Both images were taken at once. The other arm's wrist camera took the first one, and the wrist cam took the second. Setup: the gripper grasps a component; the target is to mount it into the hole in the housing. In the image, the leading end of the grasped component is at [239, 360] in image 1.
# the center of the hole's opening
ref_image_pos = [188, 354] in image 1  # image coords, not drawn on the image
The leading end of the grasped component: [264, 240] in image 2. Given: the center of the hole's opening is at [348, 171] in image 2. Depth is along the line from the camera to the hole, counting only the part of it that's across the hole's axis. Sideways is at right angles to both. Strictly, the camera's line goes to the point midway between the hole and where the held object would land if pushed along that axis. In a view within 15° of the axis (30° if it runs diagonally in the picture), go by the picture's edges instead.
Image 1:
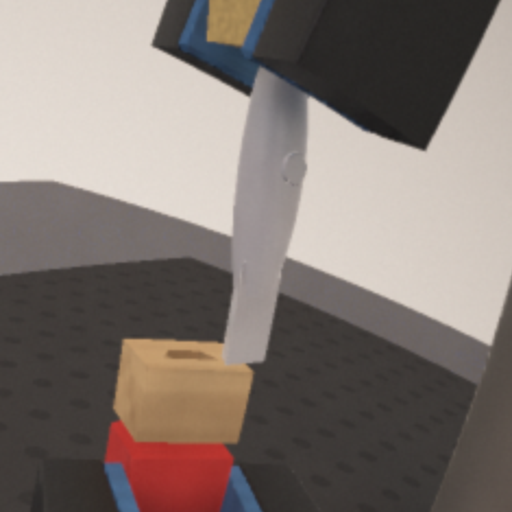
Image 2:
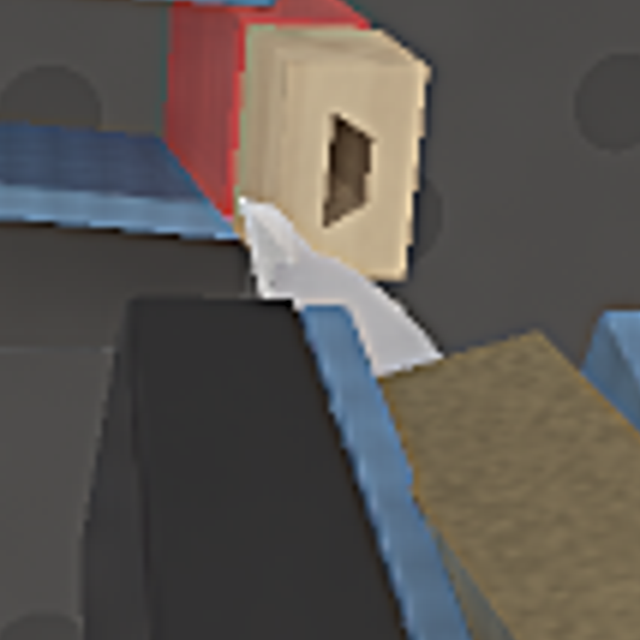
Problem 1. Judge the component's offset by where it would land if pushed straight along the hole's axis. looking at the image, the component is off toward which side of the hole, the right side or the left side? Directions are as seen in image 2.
the left side
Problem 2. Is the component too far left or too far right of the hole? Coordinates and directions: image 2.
left
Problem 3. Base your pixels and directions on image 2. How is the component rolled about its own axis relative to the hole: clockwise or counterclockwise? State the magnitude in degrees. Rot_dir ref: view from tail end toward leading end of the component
16 degrees counterclockwise
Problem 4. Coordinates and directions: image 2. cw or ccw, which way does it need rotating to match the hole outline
cw
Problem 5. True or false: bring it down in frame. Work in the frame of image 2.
False
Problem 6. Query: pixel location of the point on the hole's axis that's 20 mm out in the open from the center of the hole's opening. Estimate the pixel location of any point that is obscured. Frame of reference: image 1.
[219, 135]
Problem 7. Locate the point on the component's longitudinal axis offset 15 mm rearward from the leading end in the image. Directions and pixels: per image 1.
[268, 191]
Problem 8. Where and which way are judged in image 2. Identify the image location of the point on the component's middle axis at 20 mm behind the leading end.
[401, 411]
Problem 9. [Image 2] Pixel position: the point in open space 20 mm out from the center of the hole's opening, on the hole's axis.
[500, 325]
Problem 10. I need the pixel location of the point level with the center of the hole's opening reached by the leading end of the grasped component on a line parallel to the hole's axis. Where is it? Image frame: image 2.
[256, 230]
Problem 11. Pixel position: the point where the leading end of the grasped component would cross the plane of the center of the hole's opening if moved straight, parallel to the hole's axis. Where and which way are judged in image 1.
[236, 375]
